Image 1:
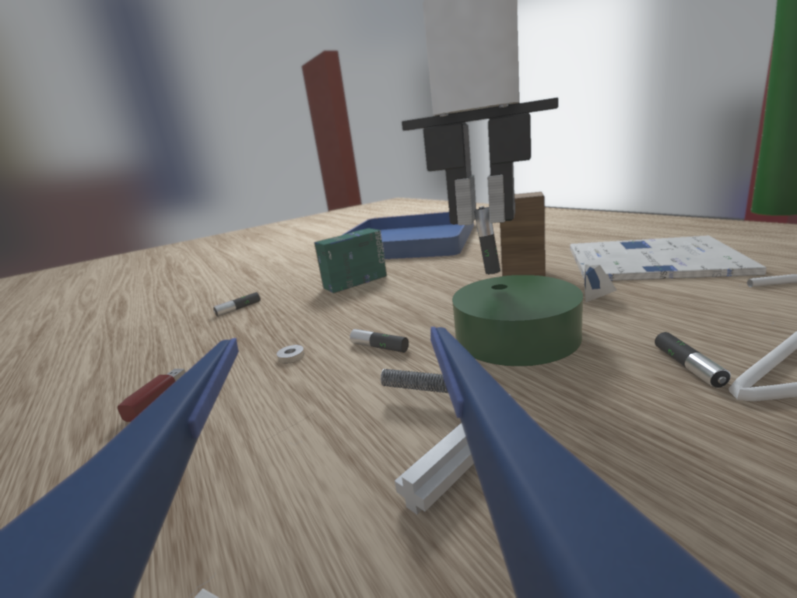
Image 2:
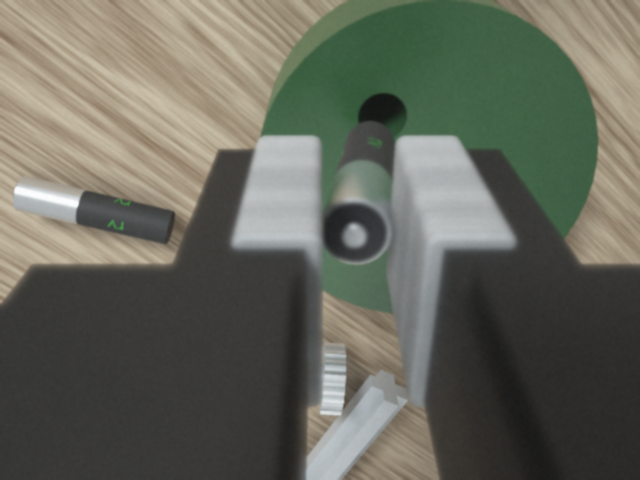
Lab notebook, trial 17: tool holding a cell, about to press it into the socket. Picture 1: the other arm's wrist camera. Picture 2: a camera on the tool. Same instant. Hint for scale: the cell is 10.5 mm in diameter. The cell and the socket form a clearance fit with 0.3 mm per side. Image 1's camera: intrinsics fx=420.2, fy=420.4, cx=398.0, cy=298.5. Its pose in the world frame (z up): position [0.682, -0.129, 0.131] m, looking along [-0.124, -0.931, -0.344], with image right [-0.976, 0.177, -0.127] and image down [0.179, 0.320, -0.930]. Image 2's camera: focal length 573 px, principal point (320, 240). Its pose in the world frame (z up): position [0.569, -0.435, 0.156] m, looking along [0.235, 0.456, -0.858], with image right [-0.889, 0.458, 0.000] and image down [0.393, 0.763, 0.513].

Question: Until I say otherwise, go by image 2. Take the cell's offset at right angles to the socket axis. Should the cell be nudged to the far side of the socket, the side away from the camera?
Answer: No
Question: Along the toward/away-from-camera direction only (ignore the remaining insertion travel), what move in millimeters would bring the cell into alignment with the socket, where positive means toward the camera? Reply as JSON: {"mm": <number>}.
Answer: {"mm": 1}
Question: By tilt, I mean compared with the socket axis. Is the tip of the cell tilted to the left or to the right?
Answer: The tip is tilted to the right.
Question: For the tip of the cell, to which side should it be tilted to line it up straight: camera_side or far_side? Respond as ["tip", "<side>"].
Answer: ["tip", "camera_side"]
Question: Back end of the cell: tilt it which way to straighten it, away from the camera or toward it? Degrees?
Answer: Away from the camera, 7°
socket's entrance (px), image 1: (499, 286)
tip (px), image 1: (493, 272)
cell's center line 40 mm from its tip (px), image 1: (482, 214)
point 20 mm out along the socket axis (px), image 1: (498, 259)
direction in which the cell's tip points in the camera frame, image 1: [0.22, 0.95, 0.23]
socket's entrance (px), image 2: (382, 117)
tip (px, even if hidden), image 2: (370, 145)
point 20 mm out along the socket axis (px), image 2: (391, 150)
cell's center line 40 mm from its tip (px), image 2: (356, 222)
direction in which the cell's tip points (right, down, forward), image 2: [0.13, -0.44, 0.89]
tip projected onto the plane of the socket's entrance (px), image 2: (366, 126)
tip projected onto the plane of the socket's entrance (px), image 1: (493, 288)
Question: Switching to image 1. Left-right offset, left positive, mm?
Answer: 4 mm
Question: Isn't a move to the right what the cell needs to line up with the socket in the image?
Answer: Yes
